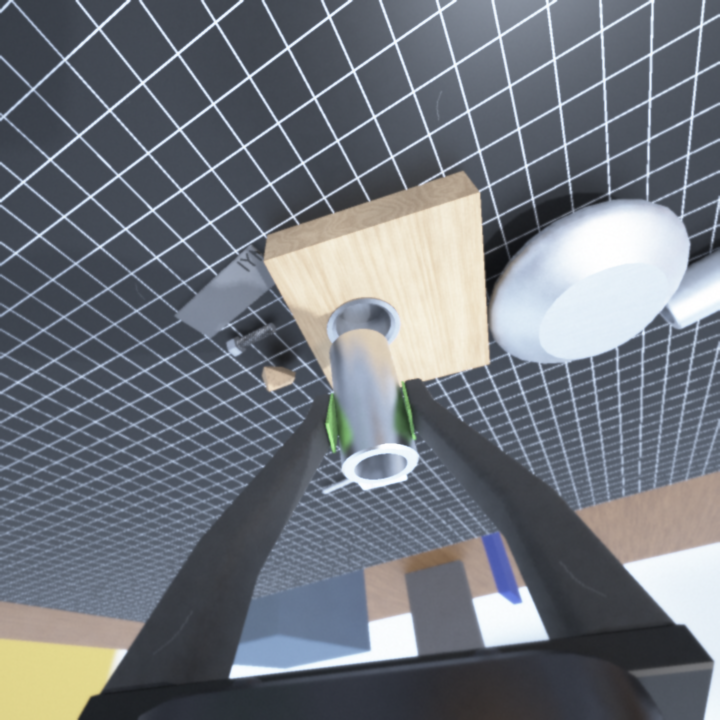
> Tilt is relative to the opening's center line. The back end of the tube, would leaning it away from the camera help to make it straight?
No

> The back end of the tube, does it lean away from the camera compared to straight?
Yes

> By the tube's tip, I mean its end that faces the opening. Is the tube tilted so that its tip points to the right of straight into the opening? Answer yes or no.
no

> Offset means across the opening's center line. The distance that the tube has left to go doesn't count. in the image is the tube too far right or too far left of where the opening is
too far left

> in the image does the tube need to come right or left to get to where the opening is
right

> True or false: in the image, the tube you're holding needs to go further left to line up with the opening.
False

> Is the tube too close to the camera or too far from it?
Too close
